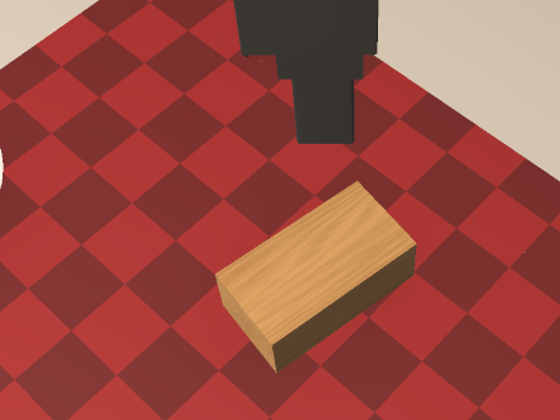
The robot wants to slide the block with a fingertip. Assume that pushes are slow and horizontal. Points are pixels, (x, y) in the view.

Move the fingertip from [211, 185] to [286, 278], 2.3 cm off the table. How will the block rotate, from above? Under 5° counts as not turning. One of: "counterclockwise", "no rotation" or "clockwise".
counterclockwise
